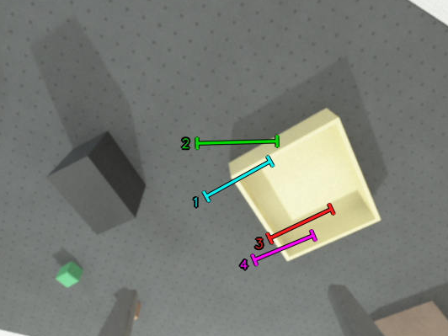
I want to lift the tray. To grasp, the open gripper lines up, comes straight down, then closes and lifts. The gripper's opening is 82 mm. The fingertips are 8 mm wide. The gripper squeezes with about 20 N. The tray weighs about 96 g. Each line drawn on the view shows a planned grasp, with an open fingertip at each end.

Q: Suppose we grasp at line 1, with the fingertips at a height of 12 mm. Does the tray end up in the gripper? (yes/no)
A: yes
